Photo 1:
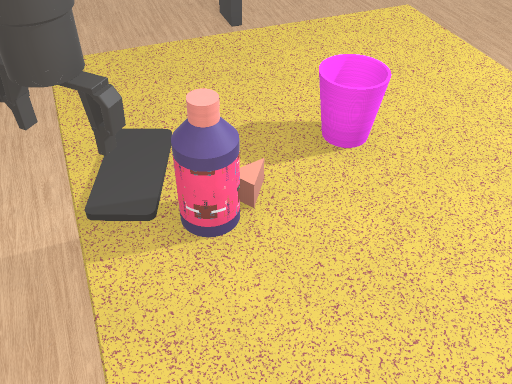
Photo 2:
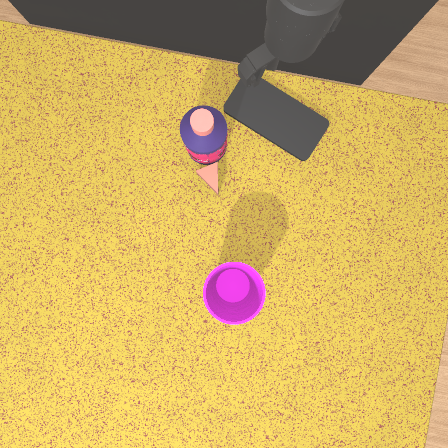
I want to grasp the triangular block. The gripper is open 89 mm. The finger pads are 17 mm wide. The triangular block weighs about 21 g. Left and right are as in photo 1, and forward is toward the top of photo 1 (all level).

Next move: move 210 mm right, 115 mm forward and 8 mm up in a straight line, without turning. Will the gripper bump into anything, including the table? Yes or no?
Yes
